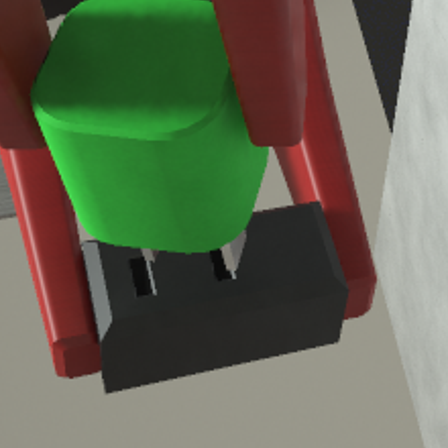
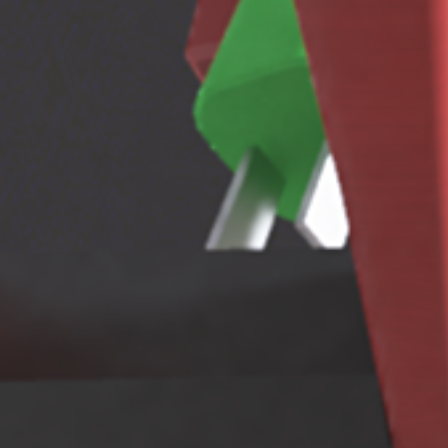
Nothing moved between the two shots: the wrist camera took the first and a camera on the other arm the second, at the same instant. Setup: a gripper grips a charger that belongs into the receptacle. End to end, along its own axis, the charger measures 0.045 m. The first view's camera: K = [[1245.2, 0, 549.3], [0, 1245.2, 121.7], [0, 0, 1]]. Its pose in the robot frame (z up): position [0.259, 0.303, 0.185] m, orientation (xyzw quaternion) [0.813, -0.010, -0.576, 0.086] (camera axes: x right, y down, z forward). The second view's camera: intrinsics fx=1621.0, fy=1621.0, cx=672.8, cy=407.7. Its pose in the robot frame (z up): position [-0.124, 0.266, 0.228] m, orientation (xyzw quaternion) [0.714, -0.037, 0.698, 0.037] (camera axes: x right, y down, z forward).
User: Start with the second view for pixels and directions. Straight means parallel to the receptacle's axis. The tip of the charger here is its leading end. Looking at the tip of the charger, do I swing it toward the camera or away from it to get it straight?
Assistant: Toward
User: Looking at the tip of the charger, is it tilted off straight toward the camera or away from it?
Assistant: Away
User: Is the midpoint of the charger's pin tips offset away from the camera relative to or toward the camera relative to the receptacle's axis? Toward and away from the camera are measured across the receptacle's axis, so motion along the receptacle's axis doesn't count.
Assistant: Away
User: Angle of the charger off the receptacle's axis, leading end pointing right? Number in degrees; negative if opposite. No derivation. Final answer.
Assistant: -9
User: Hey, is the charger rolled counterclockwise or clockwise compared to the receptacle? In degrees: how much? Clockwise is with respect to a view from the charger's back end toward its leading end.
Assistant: Clockwise, 27°
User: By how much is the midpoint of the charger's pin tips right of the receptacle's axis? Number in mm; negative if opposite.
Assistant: 0
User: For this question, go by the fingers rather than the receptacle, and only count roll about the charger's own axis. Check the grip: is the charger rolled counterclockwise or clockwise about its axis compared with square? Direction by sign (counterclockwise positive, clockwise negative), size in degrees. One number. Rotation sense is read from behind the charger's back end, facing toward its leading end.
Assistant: -9
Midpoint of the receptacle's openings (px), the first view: (181, 267)
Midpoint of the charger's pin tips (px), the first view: (196, 249)
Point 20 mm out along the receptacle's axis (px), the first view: (181, 196)
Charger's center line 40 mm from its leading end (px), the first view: (147, 83)
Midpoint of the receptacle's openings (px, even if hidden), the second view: (266, 300)
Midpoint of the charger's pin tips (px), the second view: (269, 257)
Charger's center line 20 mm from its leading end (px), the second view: (314, 138)
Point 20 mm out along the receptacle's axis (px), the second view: (285, 176)
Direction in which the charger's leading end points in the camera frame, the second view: [-0.12, 0.78, -0.62]
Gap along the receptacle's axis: 11 mm
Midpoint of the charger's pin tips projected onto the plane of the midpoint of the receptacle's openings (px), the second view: (259, 327)
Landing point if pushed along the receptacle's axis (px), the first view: (195, 287)
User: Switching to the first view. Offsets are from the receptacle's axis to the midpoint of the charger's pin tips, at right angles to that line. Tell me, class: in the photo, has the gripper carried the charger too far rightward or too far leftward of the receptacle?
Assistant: It has carried it too far rightward.
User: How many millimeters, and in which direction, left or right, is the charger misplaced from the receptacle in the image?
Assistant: 2 mm, right
